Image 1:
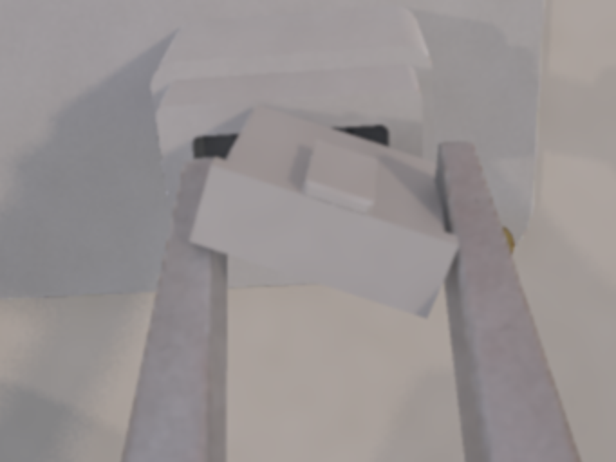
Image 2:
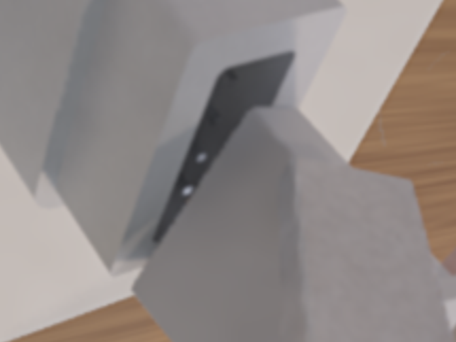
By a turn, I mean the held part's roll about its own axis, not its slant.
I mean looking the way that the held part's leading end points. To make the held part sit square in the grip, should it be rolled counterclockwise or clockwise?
counterclockwise
